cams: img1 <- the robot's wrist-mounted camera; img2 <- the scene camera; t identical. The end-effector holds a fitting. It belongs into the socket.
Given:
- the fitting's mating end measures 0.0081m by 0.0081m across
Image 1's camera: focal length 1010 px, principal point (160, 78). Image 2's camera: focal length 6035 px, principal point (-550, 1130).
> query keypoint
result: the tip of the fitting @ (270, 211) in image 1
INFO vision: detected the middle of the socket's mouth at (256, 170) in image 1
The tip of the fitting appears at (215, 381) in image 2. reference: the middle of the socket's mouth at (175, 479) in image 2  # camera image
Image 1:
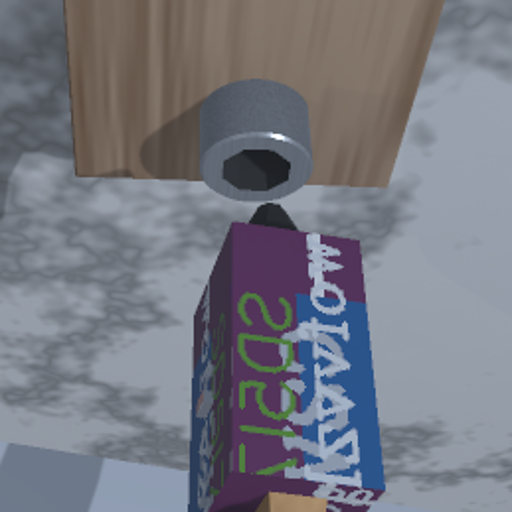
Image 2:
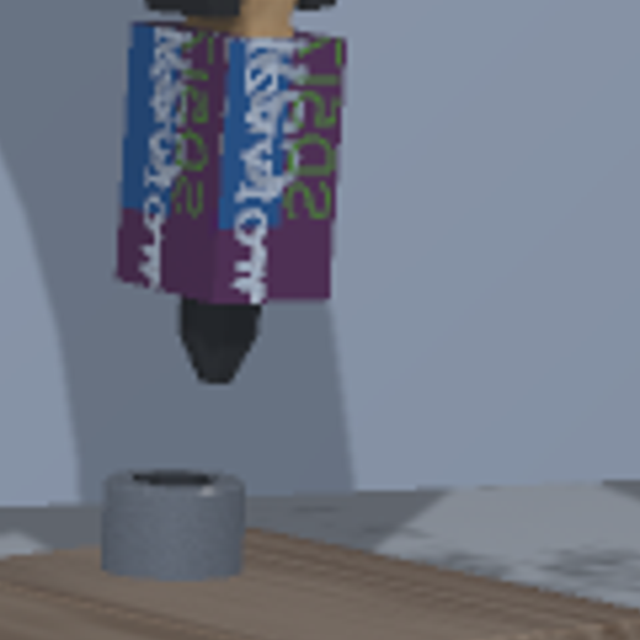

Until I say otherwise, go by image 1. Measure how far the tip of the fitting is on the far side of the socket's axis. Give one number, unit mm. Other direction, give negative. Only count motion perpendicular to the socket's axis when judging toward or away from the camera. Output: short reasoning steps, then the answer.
Image 1: tip at (270, 211), socket at (256, 170)
Image 2: tip at (215, 381), socket at (175, 479)
Let g be the gap along the axis, d the offset away from image 1's camera, and s the offset to the right in image 1
s ≈ 1.6 mm
In image 1 it looks 5.1 mm out along the axis: 0.79 g + 0.61 d = 5.1
In image 2 it looks 3.9 mm across the axis (right is positive): -0.74 d - 0.67 s = 3.9
Solving: g = 11.6 mm, d = -6.7 mm
=> -6.7

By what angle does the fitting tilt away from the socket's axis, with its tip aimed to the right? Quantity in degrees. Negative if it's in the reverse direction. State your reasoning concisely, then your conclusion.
Tip at (270, 211)
30 mm back along its center line: (277, 445)
If it were straight, that would be at (282, 447)
The difference has a component of 5.3 px to the left
At about 9.71 px/mm, that's 5.3 / 9.71 = 0.5 mm
Its rear end leans asin(0.5 / 30) = 1° that way, so its tip points to the right
=> 1

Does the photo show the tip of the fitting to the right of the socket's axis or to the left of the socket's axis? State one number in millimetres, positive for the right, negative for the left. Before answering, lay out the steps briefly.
Tip at (270, 211), socket at (256, 170)
Gap along the axis ≈ 11.6 mm
Pushed straight in, it lands at (266, 138)
Its miss has a component of 11.9 px to the right
Scale that way ≈ 7.48 px/mm
Offset = 11.9 / 7.48 = 1.6 mm
=> 1.6

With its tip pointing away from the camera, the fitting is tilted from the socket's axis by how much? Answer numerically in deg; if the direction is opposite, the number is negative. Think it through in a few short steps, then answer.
Tip at (270, 211)
30 mm back along its center line: (277, 445)
If it were straight, that would be at (282, 447)
The difference has a component of 2.0 px nearer to the camera
At about 3.98 px/mm, that's 2.0 / 3.98 = 0.5 mm
Its rear end leans asin(0.5 / 30) = 1° that way, so its tip points further from the camera
=> 1
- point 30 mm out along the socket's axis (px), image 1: (264, 374)
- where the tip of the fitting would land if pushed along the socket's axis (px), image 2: (211, 488)
